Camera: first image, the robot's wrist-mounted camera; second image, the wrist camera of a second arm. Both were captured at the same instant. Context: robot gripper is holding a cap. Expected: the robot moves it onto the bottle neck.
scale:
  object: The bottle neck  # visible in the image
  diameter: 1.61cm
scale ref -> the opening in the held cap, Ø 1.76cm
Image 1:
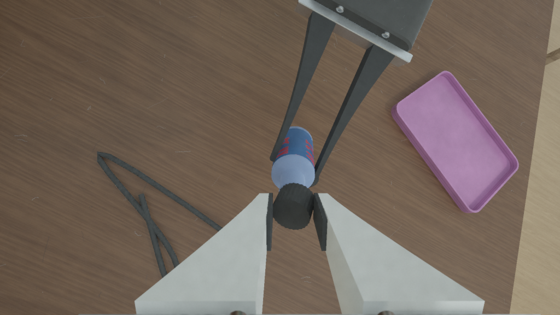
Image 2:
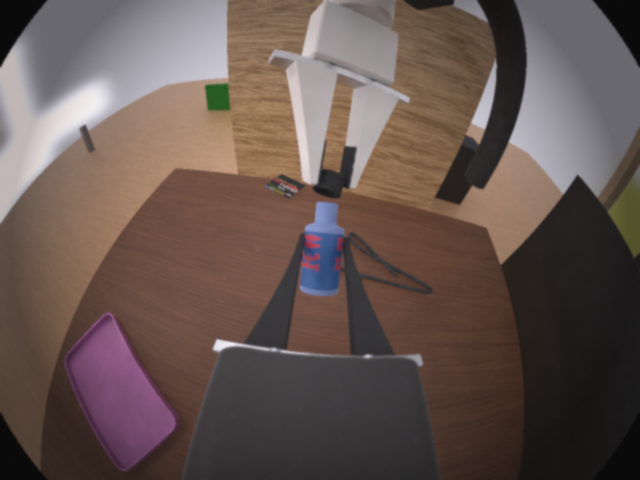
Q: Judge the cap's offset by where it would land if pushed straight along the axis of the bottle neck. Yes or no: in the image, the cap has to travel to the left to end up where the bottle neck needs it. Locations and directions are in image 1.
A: Yes

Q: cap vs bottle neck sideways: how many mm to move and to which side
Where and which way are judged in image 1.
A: 3.1 mm, left

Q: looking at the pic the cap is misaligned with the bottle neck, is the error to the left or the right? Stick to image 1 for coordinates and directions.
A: to the right

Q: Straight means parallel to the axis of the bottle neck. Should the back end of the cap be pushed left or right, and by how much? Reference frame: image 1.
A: Right, 14°

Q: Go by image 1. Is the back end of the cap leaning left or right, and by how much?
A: Left, 14°

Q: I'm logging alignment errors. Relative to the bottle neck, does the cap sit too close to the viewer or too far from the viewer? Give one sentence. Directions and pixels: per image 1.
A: It sits too close to the viewer.
